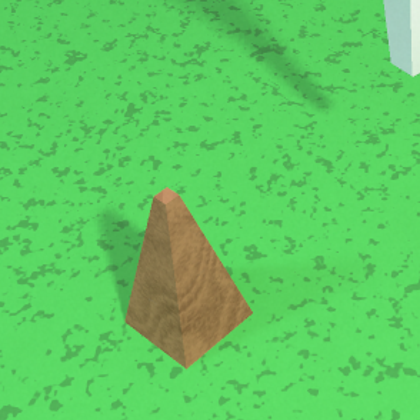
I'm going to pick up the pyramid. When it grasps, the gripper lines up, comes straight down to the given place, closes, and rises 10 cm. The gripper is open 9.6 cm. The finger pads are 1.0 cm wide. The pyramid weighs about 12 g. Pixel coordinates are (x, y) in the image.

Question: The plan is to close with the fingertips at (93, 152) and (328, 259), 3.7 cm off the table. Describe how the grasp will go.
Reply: The fingers miss it, and close on air.
